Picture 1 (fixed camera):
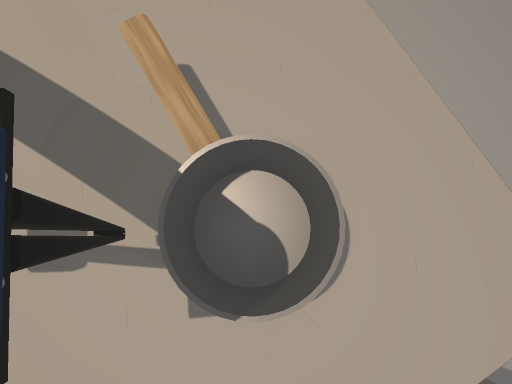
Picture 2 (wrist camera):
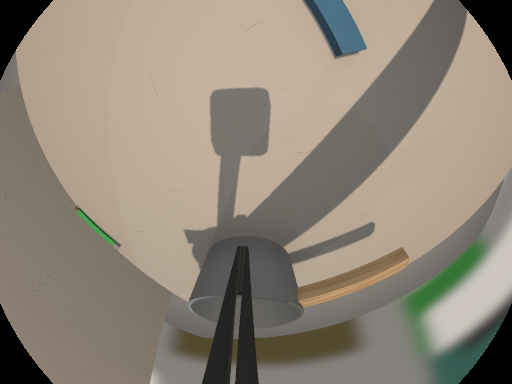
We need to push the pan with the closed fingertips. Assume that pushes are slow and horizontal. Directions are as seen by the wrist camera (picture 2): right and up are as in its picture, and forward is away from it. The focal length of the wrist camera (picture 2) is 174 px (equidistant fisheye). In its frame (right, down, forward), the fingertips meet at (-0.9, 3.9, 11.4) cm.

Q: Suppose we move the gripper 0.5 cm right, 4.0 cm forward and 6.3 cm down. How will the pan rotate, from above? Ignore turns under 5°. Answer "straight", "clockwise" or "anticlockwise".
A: straight
